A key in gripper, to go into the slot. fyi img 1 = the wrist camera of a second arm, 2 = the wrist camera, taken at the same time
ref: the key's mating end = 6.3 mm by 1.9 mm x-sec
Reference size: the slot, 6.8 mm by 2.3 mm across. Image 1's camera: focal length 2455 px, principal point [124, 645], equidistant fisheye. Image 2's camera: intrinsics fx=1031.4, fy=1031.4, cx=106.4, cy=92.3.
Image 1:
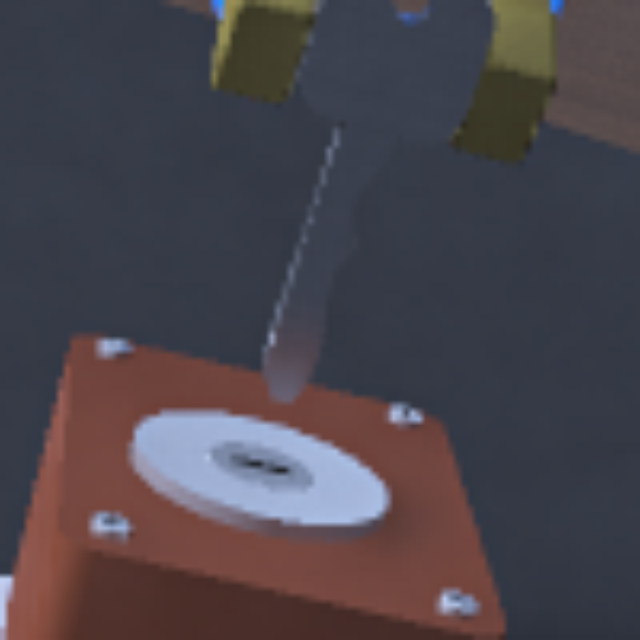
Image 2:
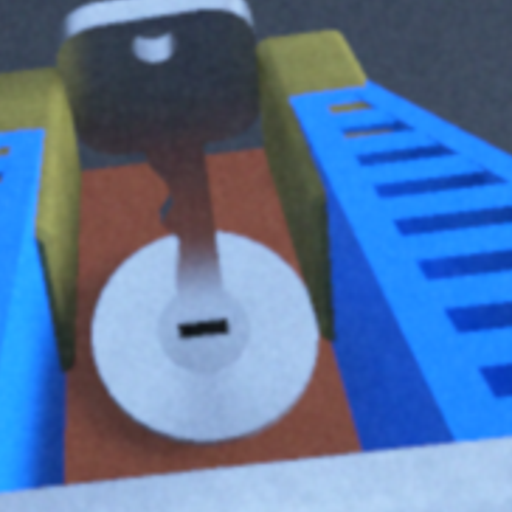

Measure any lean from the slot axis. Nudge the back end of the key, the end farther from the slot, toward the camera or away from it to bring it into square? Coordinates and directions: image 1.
Away from it
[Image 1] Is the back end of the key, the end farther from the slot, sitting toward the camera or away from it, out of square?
Toward the camera
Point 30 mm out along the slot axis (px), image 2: [190, 210]
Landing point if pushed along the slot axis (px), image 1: [261, 462]
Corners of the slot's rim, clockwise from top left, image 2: [177, 323], [227, 317], [230, 333], [179, 339]
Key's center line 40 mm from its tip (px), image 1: [389, 70]
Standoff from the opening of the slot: 0.82 cm
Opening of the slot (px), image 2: [203, 328]
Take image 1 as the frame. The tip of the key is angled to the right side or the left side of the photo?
It is angled to the left side.
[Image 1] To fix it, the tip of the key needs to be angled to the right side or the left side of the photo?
It needs to be angled to the right side.
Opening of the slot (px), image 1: [261, 466]
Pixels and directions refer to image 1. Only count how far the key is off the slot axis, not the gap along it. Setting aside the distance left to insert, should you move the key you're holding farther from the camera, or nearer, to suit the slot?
Nearer
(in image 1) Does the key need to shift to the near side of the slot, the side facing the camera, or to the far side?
near
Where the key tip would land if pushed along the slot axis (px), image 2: [203, 335]
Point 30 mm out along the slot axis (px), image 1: [332, 218]
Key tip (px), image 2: [200, 308]
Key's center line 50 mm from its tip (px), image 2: [150, 19]
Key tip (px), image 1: [280, 397]
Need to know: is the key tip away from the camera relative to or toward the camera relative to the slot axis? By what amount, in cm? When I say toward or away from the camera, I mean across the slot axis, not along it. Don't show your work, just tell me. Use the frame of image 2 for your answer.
Toward, 0.10 cm
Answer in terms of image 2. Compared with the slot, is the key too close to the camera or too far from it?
Too close
